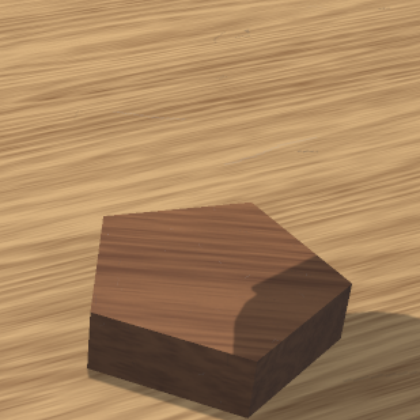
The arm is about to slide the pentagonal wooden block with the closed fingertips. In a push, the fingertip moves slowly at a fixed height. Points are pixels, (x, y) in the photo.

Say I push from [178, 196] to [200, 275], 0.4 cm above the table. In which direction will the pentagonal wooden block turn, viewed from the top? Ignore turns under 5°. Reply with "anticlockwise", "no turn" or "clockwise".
no turn
